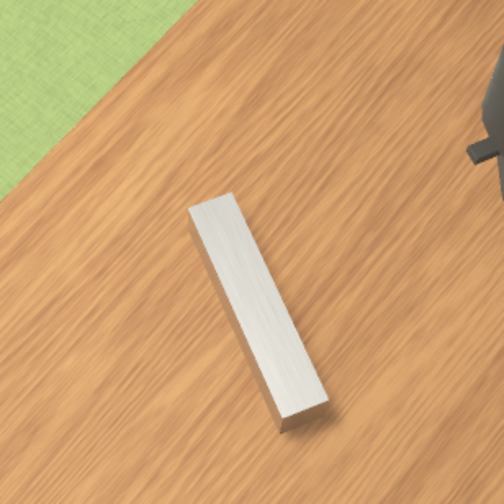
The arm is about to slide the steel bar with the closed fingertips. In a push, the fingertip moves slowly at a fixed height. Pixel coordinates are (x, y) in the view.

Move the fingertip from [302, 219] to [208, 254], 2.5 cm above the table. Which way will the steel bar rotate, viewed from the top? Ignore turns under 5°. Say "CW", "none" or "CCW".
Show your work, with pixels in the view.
In the view, it goes mostly left.
The center of mass is at [255, 311]. Projected to the push's height, it's at [255, 304].
The push's line passes above the center of mass.
Pushing left, above the center of mass, turns it counterclockwise.
Answer: CCW
